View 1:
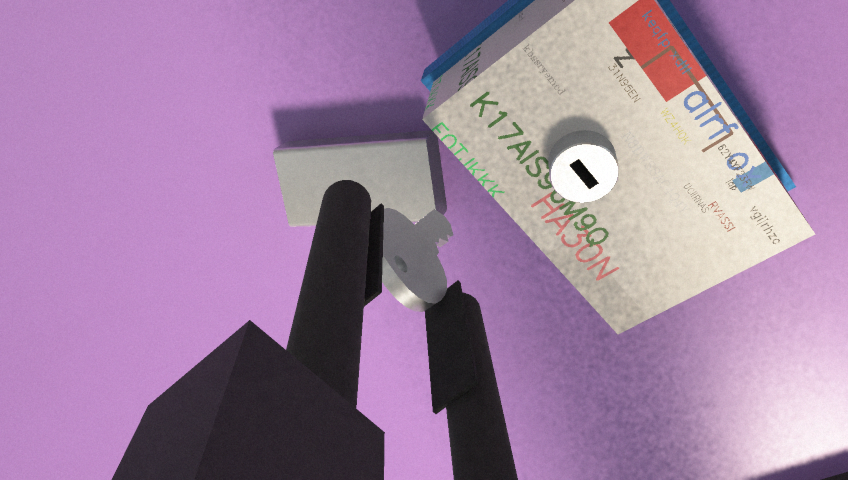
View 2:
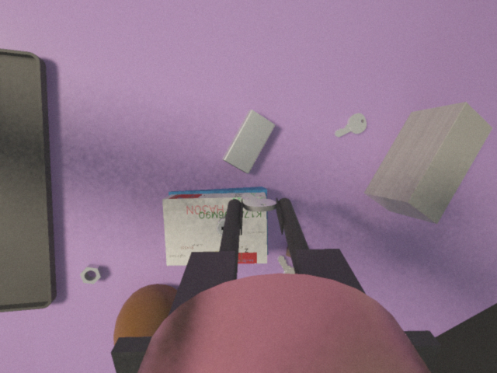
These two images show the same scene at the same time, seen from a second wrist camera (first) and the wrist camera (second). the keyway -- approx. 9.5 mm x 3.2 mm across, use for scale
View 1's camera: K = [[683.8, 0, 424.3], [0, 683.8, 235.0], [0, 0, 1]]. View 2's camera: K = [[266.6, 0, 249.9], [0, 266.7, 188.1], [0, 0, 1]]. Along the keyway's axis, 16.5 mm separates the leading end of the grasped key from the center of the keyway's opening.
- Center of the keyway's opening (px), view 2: (226, 228)
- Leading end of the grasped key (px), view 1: (443, 222)
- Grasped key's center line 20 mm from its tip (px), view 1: (421, 243)
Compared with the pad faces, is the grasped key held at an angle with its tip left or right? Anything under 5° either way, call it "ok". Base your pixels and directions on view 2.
Left
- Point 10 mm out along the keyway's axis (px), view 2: (225, 231)
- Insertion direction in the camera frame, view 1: [0.12, -0.55, 0.83]
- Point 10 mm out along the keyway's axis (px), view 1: (587, 192)
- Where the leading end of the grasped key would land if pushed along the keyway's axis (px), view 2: (245, 192)
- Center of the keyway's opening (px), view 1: (584, 174)
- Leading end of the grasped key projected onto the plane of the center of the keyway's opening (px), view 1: (449, 191)
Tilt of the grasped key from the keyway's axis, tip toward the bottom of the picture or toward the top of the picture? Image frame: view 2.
Up
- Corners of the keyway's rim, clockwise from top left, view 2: (221, 226), (231, 226), (231, 229), (221, 229)
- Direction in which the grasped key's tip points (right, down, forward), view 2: [-0.34, -0.18, 0.92]
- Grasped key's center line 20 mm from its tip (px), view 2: (253, 201)
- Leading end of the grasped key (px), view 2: (245, 195)
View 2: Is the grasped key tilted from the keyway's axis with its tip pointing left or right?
Left
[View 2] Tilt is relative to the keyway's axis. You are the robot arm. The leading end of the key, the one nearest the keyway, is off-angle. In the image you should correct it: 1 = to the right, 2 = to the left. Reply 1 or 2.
1
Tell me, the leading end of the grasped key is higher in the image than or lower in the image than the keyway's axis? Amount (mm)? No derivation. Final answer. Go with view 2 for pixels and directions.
32 mm higher
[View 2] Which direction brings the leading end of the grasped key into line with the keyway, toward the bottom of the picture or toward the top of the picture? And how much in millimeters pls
32 mm down
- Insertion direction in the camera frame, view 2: [0.00, -0.13, 0.99]
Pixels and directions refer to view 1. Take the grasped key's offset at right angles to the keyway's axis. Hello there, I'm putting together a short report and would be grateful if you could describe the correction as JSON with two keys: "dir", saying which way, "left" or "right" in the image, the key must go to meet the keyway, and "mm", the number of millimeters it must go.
{"dir": "right", "mm": 36}
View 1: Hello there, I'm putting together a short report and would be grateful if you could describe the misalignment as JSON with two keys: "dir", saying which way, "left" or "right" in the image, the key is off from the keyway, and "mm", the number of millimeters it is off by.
{"dir": "left", "mm": 36}
